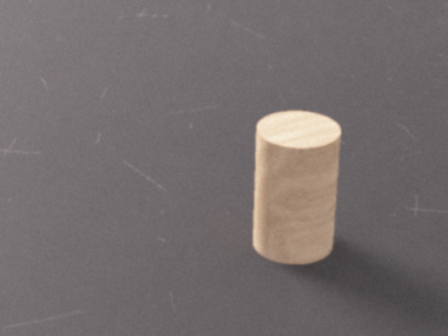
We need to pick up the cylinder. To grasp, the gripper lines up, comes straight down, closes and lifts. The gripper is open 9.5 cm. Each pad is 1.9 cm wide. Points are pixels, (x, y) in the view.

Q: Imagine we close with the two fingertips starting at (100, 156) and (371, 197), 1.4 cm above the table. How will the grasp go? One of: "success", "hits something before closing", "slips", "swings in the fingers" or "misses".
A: slips
